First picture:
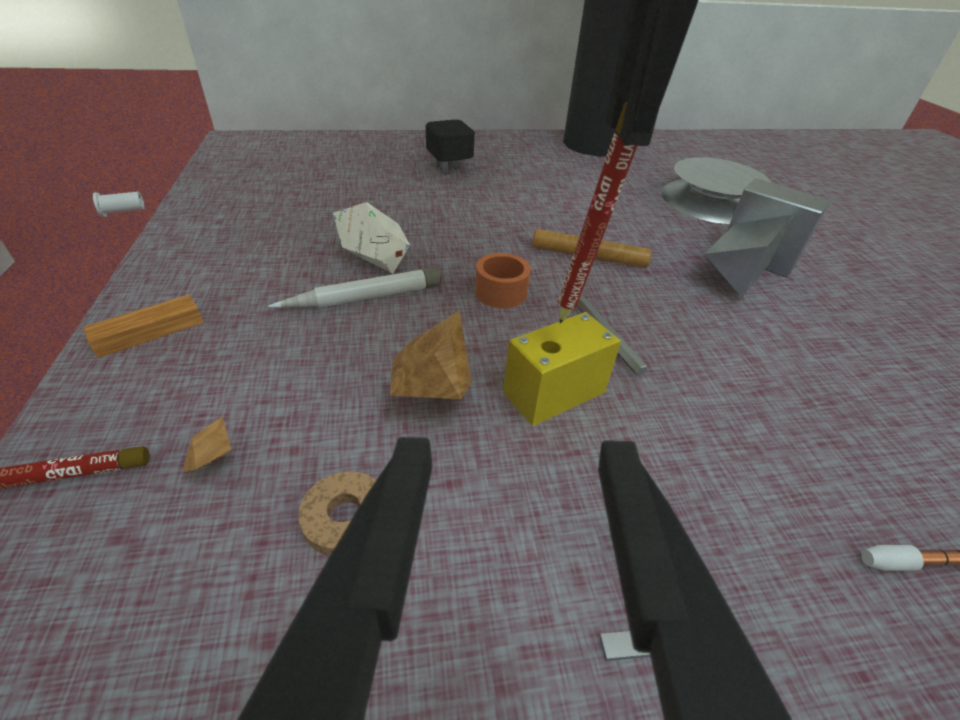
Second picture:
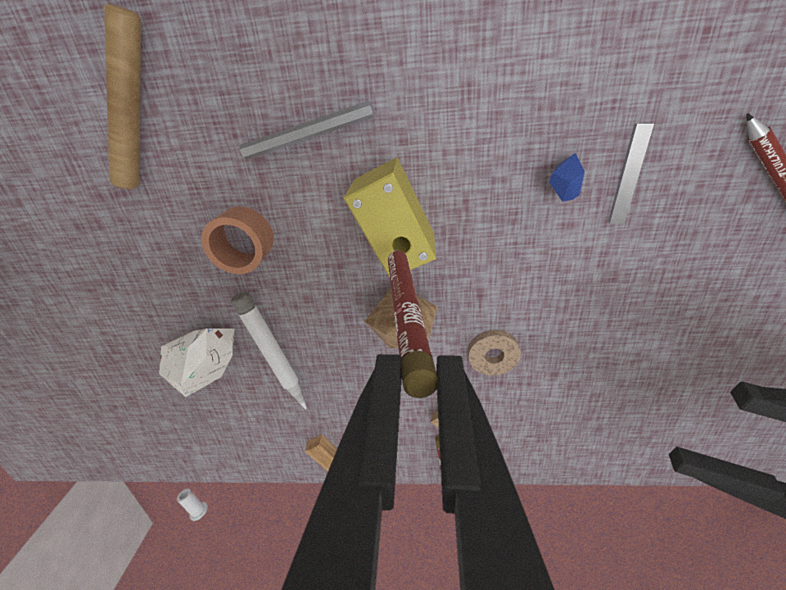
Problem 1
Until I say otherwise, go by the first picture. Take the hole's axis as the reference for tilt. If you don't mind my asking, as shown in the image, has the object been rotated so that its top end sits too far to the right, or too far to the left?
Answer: Its top end sits 6° too far to the right.
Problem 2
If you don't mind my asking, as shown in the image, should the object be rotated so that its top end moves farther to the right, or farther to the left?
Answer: Its top end should move 6° farther to the left.
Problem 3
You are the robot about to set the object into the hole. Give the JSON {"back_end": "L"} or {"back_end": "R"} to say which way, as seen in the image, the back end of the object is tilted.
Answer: {"back_end": "R"}
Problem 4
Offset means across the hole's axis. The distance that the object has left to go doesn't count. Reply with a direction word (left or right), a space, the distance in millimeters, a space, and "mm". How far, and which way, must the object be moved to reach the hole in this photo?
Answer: left 2.3 mm
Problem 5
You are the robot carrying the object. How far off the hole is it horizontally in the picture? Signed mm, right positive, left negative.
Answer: +2.3 mm
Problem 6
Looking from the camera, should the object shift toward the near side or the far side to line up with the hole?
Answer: Near side
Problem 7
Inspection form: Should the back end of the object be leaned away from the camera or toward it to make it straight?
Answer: The back end should be leaned 5° away from the camera.
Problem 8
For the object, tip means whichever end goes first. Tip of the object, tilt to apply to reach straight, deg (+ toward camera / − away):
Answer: 5°
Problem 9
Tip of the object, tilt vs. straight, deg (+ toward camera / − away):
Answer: -5°
